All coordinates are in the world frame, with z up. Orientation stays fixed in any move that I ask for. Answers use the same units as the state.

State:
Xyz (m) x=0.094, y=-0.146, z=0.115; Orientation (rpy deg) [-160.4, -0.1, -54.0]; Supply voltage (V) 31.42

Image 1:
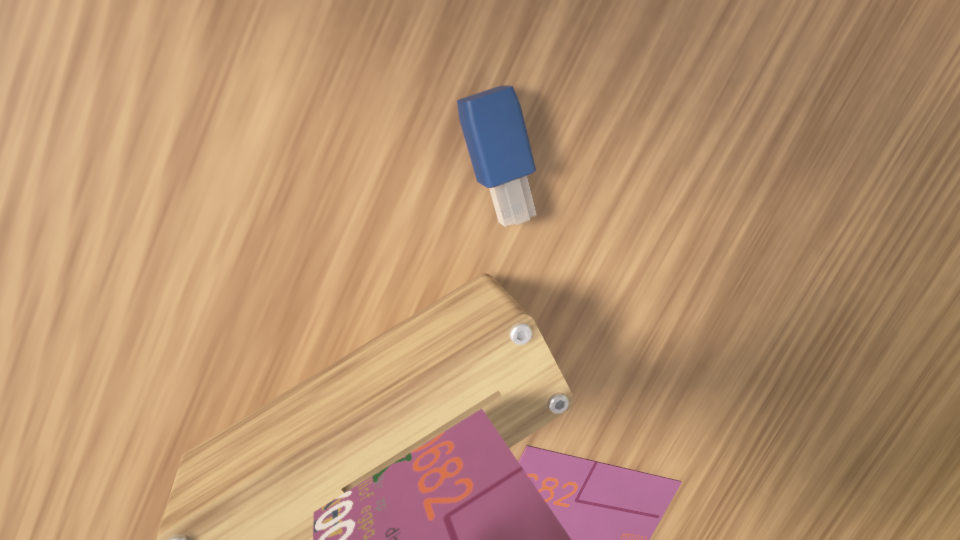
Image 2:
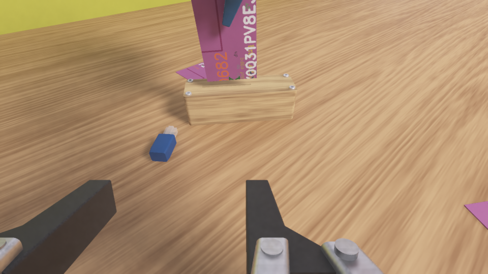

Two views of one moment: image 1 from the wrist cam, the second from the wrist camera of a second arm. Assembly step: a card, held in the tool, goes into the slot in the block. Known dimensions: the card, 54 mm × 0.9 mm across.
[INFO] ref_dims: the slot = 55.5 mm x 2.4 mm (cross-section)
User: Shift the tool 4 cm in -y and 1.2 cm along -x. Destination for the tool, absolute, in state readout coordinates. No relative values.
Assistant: x=0.082, y=-0.186, z=0.115
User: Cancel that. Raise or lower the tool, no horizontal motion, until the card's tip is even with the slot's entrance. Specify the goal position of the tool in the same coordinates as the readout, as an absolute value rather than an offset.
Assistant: x=0.094, y=-0.146, z=0.105
